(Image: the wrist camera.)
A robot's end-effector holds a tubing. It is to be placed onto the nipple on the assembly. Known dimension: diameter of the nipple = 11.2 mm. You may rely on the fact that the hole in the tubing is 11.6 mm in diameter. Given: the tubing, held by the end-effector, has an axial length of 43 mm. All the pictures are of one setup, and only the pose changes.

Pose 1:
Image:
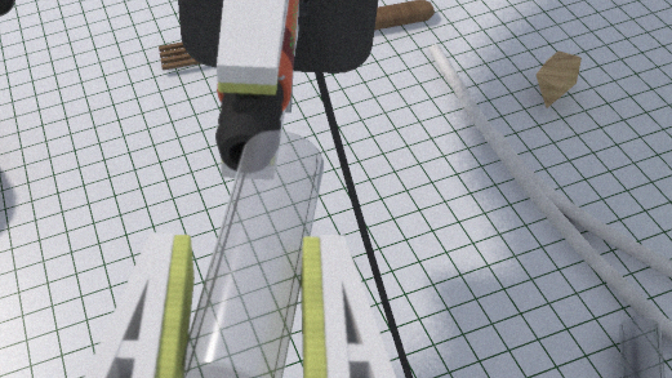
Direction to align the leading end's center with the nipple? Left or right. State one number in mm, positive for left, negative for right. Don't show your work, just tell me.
6.5

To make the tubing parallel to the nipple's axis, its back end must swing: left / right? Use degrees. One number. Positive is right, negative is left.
6

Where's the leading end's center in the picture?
[283, 159]

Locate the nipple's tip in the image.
[245, 154]

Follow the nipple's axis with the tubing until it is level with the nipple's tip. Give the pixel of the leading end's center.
[283, 155]

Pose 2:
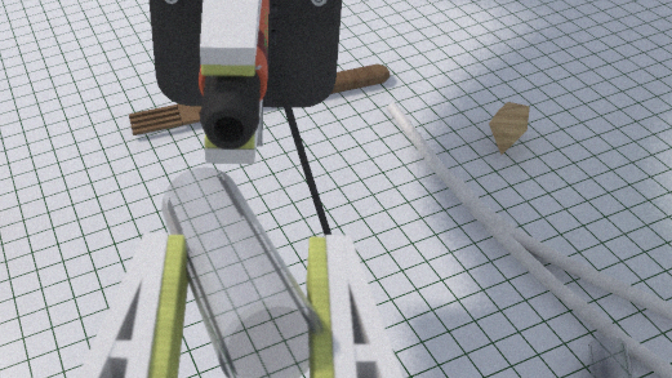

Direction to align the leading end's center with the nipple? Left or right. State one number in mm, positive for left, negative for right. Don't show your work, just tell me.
-3.5

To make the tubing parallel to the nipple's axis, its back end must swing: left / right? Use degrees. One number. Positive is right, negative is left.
-15

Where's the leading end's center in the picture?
[201, 203]

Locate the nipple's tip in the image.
[228, 129]

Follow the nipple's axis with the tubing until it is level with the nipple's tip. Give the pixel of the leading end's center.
[206, 158]

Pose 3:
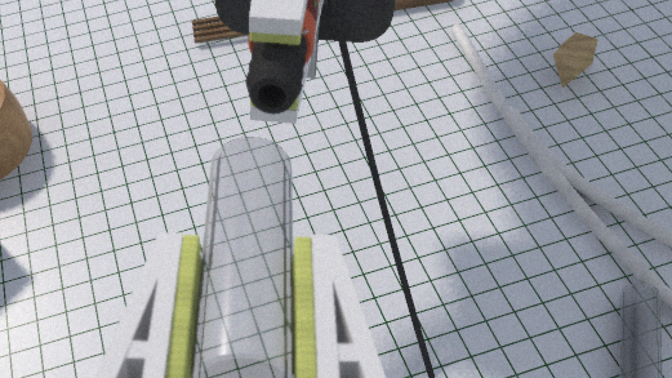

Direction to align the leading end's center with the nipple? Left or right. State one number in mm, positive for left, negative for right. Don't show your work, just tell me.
-1.4

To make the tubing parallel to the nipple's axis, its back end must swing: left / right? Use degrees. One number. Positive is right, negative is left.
-5

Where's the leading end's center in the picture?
[251, 167]

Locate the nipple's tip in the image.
[271, 96]

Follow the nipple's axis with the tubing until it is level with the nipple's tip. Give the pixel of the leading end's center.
[267, 82]

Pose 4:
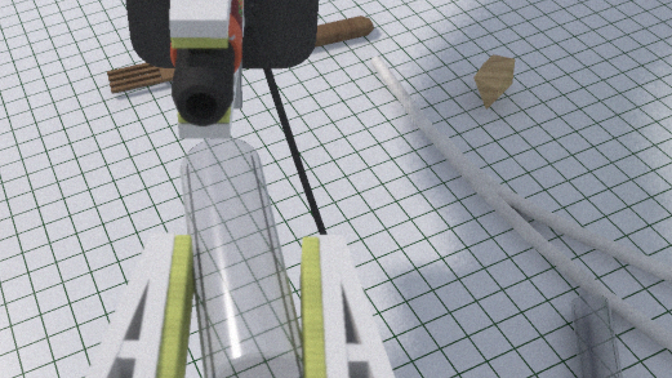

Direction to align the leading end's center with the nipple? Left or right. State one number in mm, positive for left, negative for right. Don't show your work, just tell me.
4.0

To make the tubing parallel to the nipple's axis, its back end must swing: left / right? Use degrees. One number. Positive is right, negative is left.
-8

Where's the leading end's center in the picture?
[220, 167]

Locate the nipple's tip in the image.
[201, 106]

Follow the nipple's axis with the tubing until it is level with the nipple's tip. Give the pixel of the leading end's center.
[222, 129]

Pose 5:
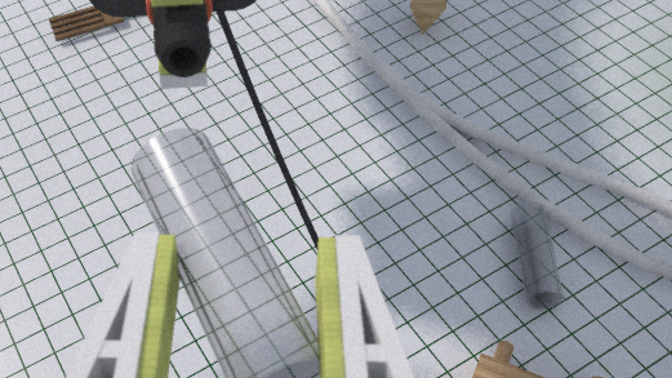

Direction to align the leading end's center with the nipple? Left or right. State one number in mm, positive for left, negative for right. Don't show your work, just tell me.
-3.5

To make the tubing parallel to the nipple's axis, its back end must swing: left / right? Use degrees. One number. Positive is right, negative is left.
-18

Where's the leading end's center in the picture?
[170, 157]

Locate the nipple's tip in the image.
[183, 59]

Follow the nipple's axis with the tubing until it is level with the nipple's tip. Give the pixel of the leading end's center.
[164, 50]
